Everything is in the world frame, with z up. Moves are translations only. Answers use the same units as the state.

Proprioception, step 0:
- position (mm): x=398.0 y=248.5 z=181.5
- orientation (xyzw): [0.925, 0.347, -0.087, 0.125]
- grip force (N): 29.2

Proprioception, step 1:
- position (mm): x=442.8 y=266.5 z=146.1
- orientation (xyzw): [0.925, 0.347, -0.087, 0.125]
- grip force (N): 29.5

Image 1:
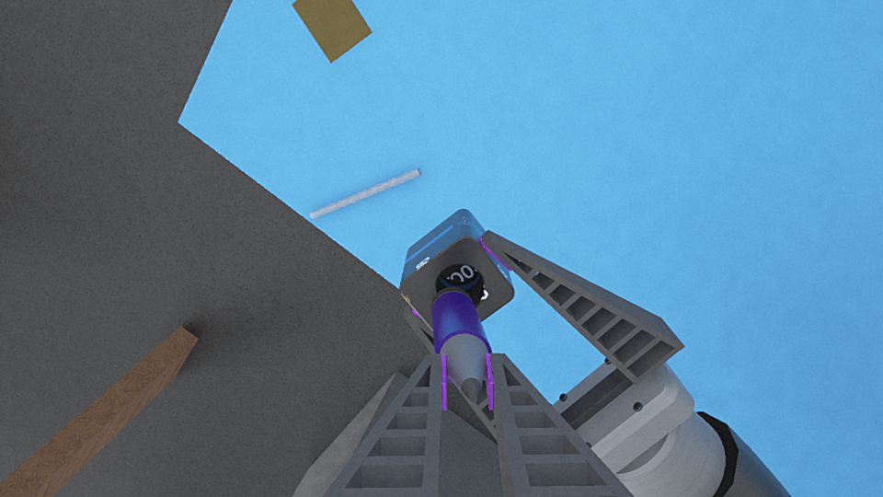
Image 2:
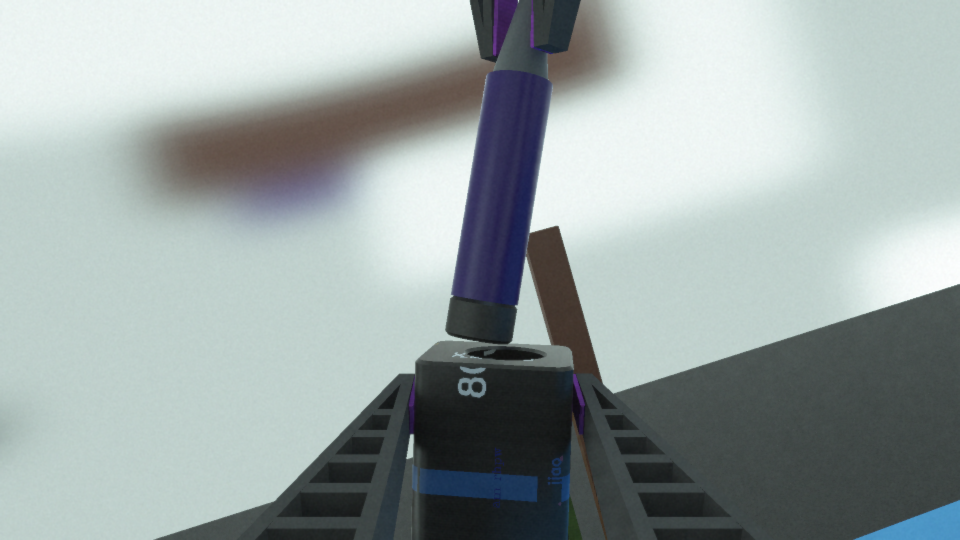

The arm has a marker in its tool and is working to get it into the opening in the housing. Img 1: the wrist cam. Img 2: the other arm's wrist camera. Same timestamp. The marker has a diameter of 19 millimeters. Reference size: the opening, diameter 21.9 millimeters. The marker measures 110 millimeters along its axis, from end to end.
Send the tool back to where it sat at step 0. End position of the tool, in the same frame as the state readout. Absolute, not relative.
x=398.0 y=248.5 z=181.5
